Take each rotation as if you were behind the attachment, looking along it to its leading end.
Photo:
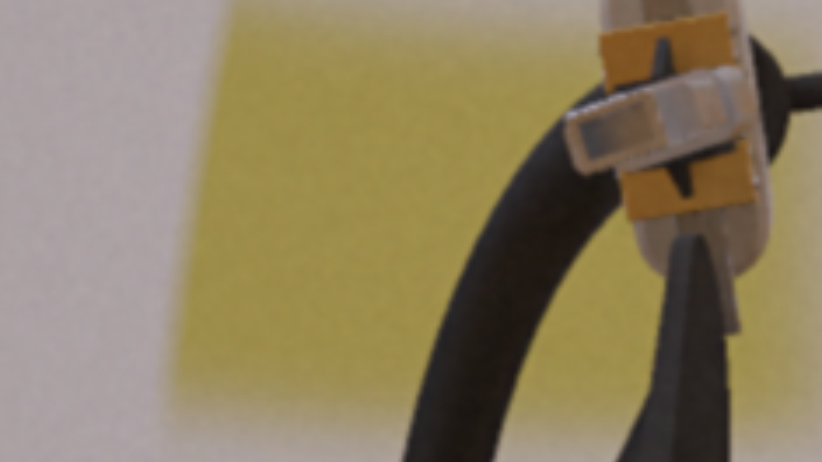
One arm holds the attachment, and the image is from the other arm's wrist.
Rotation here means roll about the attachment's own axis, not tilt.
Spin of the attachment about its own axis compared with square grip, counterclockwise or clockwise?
clockwise

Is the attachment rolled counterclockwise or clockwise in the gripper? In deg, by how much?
9° clockwise
